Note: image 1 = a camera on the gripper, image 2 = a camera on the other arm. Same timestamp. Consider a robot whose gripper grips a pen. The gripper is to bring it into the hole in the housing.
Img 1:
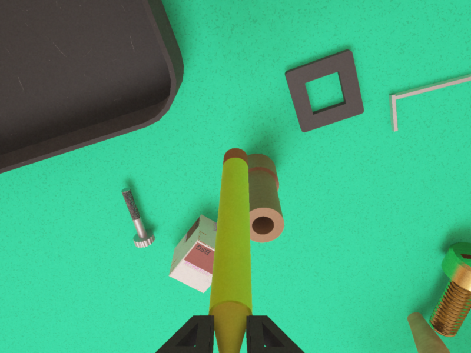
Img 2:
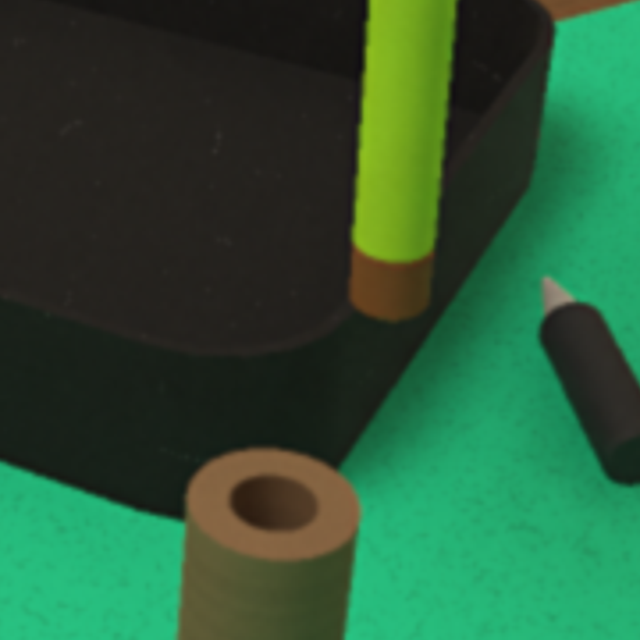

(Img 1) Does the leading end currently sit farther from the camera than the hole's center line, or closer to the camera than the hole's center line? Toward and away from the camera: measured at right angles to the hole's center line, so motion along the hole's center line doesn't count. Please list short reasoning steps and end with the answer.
Img 1: leading end at [235, 157], hole at [263, 225]
Img 2: leading end at [388, 303], hole at [273, 503]
Let g be the gap along the axis, d the offset away from img 1's camera, and s the offset to the right in img 1
s ≈ -10.1 mm
In img 1 it looks -31.0 mm out along the axis: 0.58 g + 0.81 d + 0.04 s = -31.0
In img 2 it looks 29.0 mm out along the axis: 0.78 g - 0.53 d - 0.33 s = 29.0
Solving: g = 4.9 mm, d = -41.3 mm
Answer: closer
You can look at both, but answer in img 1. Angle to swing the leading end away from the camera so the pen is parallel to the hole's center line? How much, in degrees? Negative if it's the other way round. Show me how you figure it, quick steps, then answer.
Leading end at [235, 157]
50 mm back along its center line: [233, 226]
If it were straight, that would be at [237, 222]
The difference has a component of 3.9 px farther from the camera
At about 2.53 px/mm, that's 3.9 / 2.53 = 1.5 mm
Its rear end leans asin(1.5 / 50) = 2° that way, so its leading end points closer to the camera
Answer: 2
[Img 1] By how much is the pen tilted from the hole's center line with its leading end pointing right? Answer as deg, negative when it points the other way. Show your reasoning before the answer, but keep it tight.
Leading end at [235, 157]
50 mm back along its center line: [233, 226]
If it were straight, that would be at [237, 222]
The difference has a component of 4.0 px left
At about 3.05 px/mm, that's 4.0 / 3.05 = 1.3 mm
Its rear end leans asin(1.3 / 50) = 1° that way, so its leading end points right
Answer: 1
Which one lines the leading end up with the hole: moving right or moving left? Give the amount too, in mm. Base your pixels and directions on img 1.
right, 10.1 mm
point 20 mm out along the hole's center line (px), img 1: [266, 250]
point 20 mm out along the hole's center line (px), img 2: [287, 371]
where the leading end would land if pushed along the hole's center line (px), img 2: [385, 333]
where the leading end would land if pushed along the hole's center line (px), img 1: [235, 153]
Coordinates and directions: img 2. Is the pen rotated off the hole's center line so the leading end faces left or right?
right
